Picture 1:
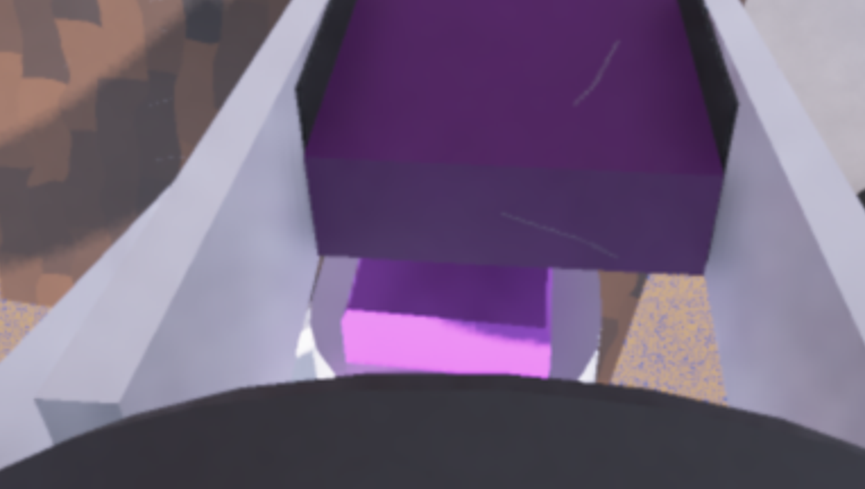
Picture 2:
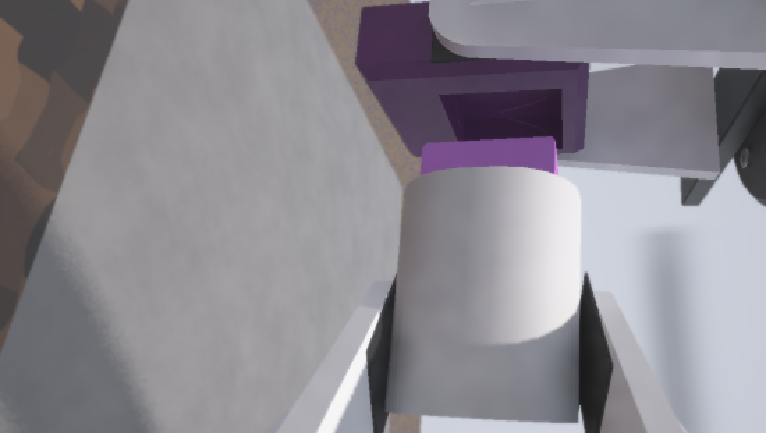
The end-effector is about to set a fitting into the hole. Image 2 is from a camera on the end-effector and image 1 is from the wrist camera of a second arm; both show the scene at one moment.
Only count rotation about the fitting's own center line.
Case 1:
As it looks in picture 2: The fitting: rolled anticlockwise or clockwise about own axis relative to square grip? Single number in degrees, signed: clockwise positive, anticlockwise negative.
-10

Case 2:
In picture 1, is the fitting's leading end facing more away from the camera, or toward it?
toward

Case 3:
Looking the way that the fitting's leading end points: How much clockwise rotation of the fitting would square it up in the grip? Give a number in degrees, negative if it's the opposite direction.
10
